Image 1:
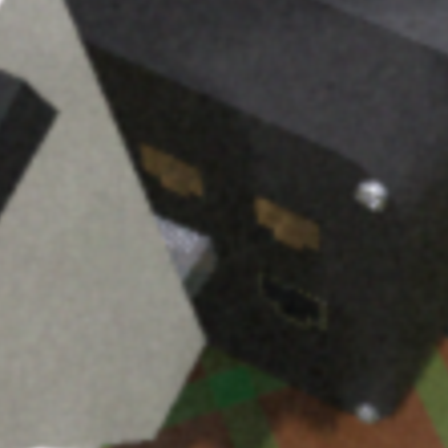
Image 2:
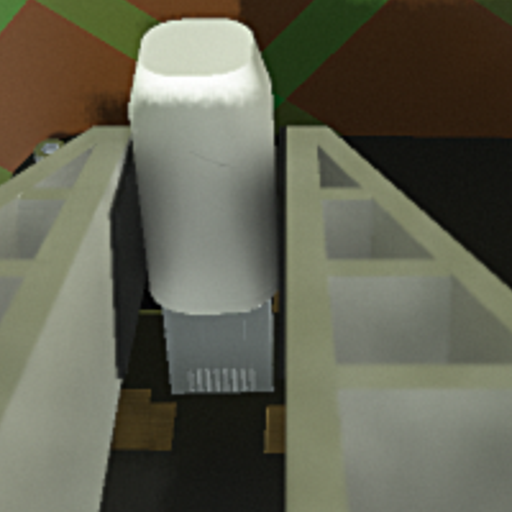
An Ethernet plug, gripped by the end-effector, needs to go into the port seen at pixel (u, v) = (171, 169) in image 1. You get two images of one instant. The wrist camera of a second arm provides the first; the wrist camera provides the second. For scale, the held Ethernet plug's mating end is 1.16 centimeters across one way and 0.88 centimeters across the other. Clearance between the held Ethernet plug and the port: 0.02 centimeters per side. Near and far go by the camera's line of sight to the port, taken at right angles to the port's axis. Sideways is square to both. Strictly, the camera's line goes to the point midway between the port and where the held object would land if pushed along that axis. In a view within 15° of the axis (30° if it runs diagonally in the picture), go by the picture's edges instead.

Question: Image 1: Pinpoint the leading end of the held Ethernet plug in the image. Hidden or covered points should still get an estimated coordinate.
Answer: [185, 236]
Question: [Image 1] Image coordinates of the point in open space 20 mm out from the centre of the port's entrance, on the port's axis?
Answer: [102, 251]
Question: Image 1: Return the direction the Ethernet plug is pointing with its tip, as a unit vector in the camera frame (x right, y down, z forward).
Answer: [0.46, -0.78, 0.43]
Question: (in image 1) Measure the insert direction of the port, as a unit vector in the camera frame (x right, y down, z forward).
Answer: [0.48, -0.71, 0.51]
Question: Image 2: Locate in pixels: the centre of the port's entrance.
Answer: [315, 429]
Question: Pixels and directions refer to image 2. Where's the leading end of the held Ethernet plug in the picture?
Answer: [223, 373]
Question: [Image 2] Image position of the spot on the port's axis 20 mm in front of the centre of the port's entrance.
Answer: [314, 320]
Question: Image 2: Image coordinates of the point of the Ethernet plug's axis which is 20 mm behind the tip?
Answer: [212, 240]
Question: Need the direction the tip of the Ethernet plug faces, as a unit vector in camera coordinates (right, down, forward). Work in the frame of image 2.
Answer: [0.04, 0.80, 0.60]
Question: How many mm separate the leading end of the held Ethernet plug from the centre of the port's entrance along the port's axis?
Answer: 11.3 mm
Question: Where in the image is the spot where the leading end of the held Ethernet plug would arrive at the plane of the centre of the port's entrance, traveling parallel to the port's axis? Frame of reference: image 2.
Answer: [228, 434]
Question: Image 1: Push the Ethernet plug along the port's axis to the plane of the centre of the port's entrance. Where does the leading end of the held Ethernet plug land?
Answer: [222, 190]
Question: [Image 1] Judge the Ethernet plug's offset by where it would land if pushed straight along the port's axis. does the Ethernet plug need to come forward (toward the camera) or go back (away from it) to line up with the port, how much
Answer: back, 5.9 mm
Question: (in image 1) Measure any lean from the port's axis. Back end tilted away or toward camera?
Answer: away
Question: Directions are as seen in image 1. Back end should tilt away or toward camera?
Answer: toward
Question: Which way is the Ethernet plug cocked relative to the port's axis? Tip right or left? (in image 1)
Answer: Left
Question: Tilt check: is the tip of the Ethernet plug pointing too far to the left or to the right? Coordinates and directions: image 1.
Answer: left
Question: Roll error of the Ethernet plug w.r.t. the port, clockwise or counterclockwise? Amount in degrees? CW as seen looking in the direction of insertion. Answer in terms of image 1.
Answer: 2 degrees counterclockwise
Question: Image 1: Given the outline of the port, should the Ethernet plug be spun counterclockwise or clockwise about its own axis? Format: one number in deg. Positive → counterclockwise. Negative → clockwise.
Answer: -2
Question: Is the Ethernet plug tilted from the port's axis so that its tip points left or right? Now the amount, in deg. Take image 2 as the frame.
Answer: 1 degree right
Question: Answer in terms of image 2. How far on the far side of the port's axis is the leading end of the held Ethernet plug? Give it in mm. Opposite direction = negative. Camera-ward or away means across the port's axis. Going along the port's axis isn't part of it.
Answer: -0.1
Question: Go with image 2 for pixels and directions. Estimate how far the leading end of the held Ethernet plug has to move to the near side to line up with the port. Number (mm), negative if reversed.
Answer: -0.1
